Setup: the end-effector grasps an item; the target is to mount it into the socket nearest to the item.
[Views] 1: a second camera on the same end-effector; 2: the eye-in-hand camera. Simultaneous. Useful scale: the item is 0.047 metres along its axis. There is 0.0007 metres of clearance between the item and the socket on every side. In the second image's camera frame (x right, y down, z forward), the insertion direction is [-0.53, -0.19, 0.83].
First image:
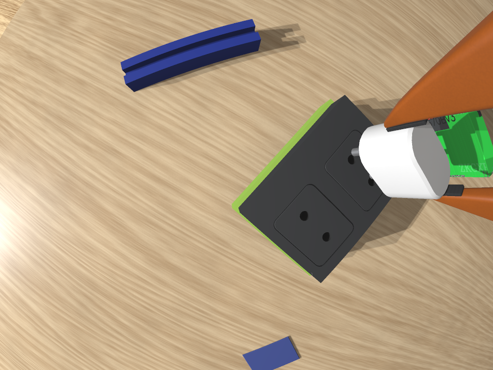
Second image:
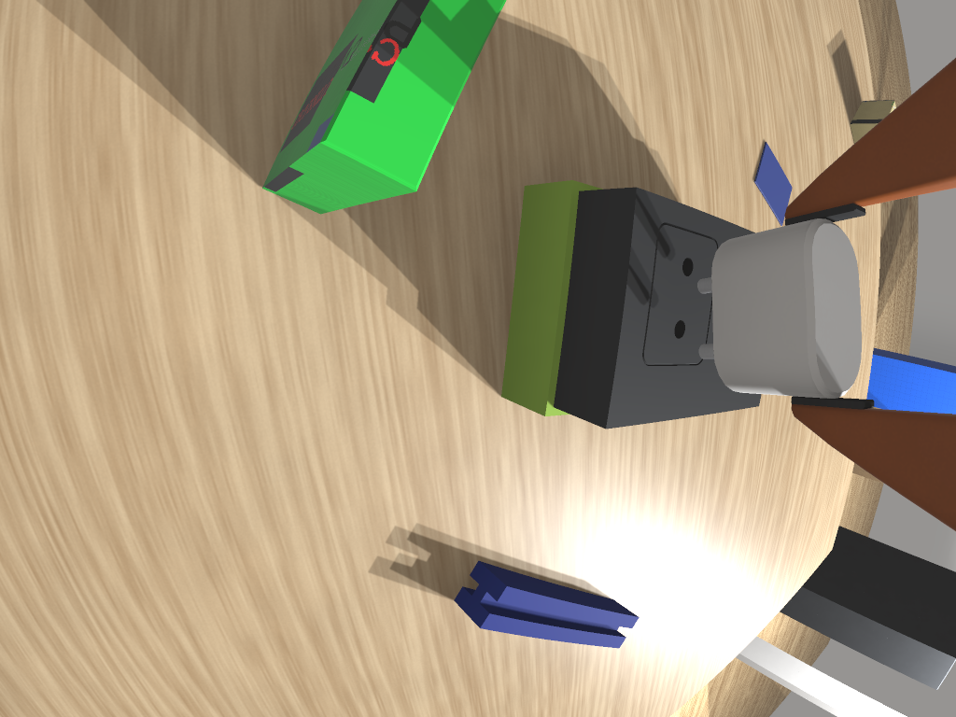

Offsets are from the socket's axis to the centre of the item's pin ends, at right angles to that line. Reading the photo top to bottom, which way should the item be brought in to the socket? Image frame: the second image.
Toward the top
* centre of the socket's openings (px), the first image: (362, 170)
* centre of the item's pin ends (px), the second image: (702, 318)
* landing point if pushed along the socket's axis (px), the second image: (681, 315)
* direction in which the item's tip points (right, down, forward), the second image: [-0.35, 0.00, 0.94]
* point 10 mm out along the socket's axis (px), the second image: (711, 302)
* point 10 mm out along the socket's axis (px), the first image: (370, 170)
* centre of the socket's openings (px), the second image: (684, 298)
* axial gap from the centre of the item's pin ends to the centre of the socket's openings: 8 mm
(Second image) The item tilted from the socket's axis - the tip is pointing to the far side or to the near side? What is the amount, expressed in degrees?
far side, 13°
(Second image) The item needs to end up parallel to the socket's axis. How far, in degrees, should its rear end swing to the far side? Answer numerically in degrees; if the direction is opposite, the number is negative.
13
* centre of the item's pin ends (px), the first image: (362, 164)
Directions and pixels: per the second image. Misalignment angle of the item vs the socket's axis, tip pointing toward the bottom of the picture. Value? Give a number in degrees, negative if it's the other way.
11
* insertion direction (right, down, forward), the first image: [-0.07, -0.03, 1.00]
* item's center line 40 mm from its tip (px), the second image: (815, 309)
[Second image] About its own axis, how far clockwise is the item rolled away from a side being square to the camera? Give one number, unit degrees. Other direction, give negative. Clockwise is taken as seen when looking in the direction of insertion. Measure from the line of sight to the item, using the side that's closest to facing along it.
6
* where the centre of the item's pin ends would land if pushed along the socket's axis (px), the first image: (356, 164)
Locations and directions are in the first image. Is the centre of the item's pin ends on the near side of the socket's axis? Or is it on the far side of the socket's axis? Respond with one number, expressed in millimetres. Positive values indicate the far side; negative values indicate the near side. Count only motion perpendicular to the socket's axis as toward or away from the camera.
-4
